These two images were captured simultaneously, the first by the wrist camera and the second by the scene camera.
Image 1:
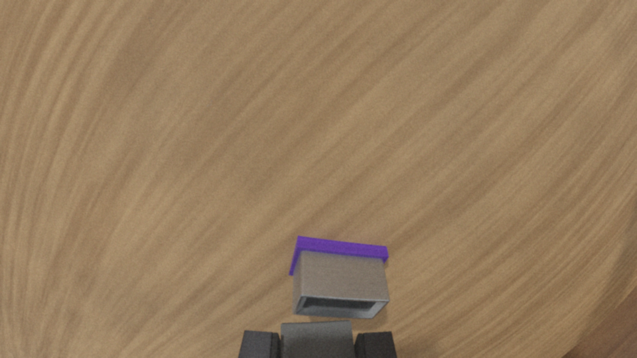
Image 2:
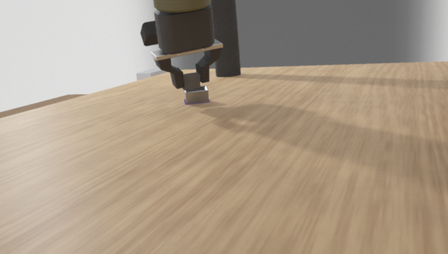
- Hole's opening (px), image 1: [340, 309]
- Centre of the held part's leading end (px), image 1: [315, 325]
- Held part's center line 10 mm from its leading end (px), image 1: [317, 351]
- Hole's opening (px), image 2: [196, 88]
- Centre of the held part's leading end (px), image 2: [191, 88]
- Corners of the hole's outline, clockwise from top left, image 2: [186, 88], [204, 86], [205, 89], [187, 91]
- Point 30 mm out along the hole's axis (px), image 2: [194, 68]
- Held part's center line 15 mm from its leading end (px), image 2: [190, 78]
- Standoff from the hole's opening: 4.4 mm
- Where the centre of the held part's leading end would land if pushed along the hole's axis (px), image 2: [191, 91]
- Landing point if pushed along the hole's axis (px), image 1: [315, 314]
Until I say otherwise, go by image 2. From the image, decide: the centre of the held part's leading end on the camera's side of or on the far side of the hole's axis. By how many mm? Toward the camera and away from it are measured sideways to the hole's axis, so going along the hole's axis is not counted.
6.6 mm to the camera's side
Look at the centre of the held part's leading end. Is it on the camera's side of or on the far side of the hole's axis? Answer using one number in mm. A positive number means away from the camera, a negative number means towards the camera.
-6.6
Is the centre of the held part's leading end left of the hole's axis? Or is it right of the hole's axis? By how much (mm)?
7.0 mm left
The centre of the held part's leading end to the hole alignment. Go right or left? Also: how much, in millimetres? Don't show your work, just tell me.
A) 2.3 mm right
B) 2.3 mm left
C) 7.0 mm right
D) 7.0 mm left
C
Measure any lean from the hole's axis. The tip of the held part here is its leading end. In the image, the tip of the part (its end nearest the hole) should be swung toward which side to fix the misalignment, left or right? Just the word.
right
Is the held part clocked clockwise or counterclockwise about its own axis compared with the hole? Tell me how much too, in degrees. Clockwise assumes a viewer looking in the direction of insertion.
13.3 deg counterclockwise
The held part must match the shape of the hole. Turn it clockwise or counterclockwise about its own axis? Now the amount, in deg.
13.3 deg clockwise
